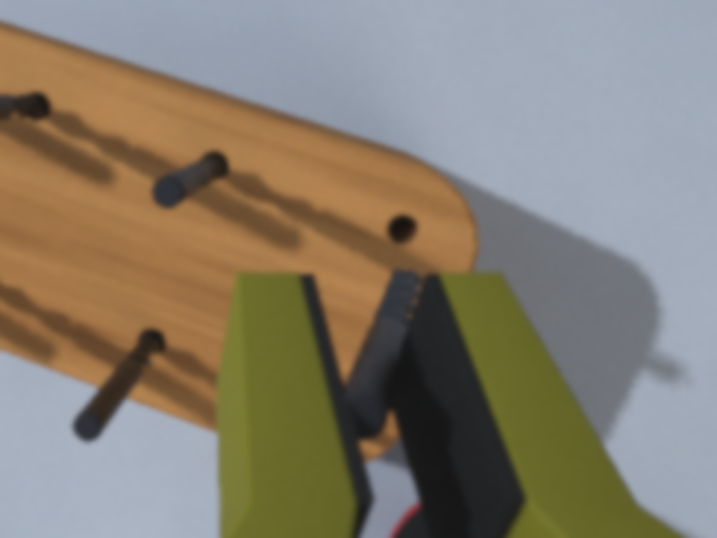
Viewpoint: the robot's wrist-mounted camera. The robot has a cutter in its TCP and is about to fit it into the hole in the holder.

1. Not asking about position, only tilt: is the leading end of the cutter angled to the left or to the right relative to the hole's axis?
Right
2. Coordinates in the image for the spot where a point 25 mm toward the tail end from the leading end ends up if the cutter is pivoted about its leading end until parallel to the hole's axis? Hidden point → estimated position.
[421, 320]
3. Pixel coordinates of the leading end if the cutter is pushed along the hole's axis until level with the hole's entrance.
[395, 247]
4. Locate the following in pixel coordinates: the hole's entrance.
[403, 229]
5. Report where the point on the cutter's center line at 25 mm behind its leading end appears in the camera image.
[392, 319]
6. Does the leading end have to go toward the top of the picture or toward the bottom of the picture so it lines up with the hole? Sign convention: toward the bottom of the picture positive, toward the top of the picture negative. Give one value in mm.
-2
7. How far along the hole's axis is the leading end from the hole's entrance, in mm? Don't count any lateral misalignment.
Hard to tell when looking along the axis: roughly 13 to 30 mm. A look from the side would settle it.
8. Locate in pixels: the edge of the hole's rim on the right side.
[418, 230]
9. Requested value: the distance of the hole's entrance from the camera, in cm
15.7 cm
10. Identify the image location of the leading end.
[406, 278]
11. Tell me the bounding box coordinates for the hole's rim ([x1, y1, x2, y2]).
[387, 215, 418, 244]
